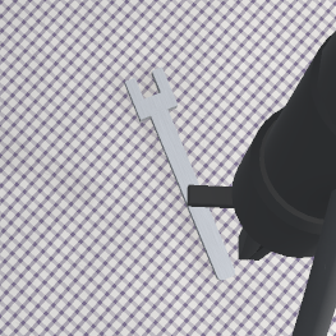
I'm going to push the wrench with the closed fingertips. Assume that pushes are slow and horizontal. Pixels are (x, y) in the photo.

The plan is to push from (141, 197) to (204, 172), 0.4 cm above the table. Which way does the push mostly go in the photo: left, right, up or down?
right

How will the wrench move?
It slides, and turns counterclockwise by about 20° (seen from above).
